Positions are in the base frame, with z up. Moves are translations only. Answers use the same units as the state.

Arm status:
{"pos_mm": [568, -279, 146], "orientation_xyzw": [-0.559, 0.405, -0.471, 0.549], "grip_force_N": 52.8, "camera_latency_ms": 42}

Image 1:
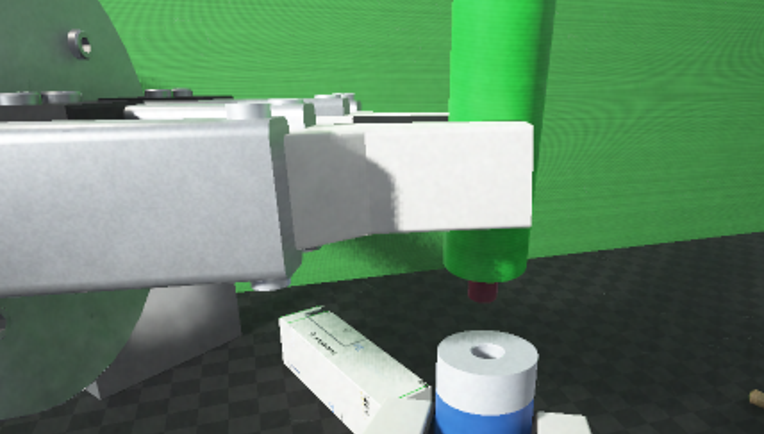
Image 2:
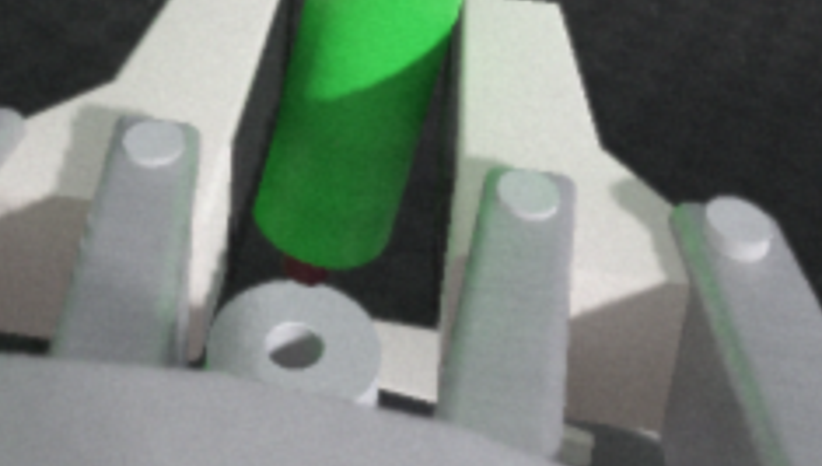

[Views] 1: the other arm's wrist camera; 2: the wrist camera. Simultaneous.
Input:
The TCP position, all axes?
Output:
[568, -279, 146]
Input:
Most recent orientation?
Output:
[-0.559, 0.405, -0.471, 0.549]
